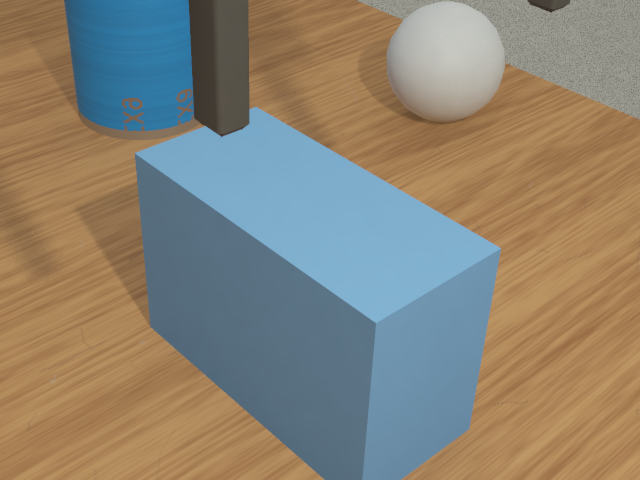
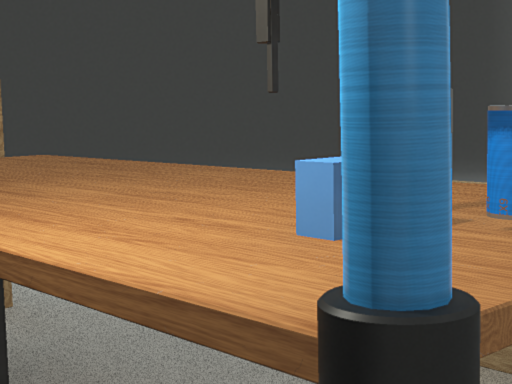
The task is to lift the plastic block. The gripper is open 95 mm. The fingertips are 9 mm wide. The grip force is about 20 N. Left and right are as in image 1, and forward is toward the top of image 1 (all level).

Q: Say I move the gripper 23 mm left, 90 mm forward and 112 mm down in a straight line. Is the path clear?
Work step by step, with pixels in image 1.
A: Path of the gripper's tip: (405, 59) to (300, 232)
Height above the table: 140 mm to 28 mm
After 119 mm, a finger hits the plastic block at (189, 192).
Answer: No.
